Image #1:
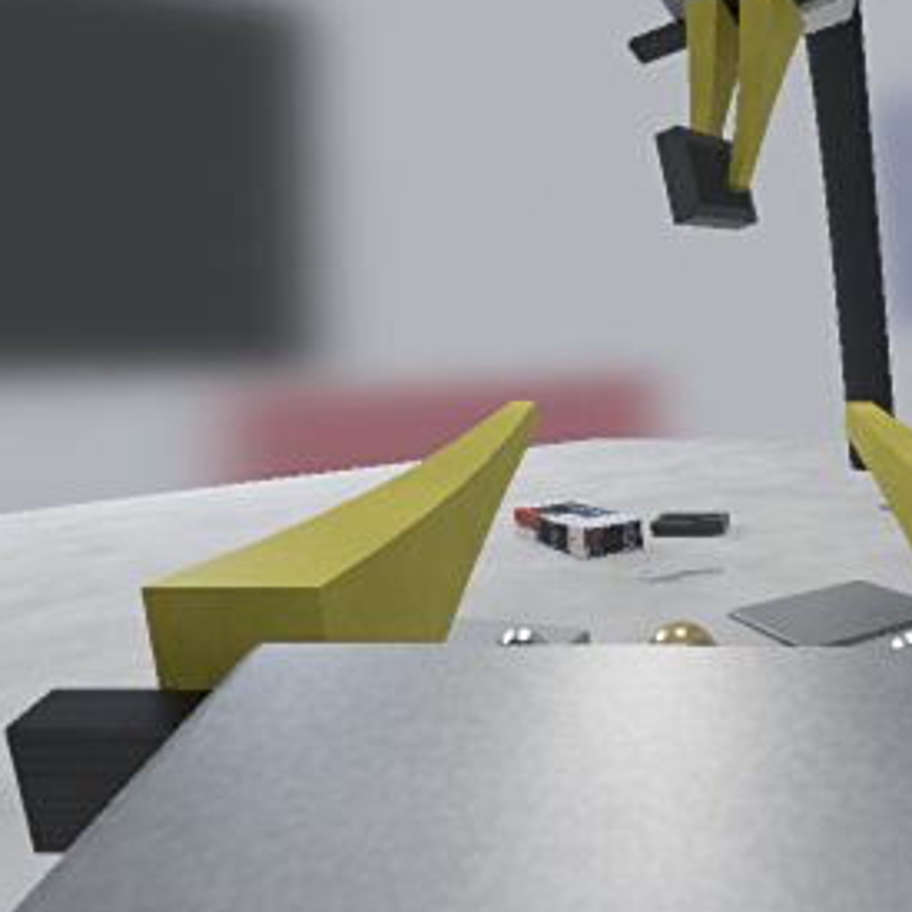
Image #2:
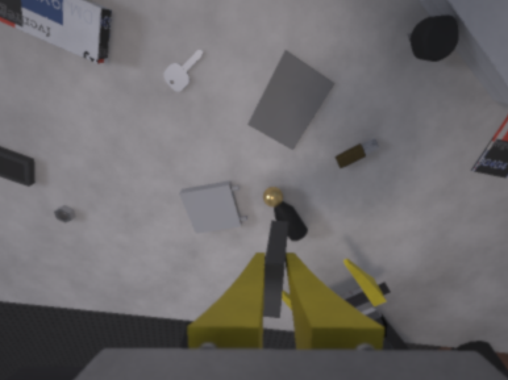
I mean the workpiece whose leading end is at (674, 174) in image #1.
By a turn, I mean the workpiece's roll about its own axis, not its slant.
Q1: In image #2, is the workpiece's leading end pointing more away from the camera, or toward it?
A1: Away
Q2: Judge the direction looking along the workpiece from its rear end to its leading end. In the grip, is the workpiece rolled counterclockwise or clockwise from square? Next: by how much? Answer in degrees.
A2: 6° clockwise
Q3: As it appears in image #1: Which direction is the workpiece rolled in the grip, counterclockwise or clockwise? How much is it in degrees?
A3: 6° counterclockwise
